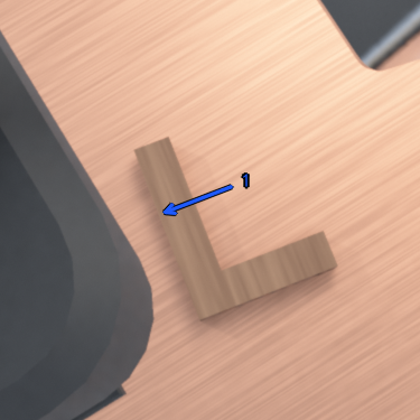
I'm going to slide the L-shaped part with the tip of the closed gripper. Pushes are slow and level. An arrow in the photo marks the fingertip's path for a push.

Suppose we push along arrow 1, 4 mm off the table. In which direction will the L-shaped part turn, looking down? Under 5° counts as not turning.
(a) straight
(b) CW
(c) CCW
c

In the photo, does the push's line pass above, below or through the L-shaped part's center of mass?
Above it

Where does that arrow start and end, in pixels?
From (231, 186) to (165, 212)
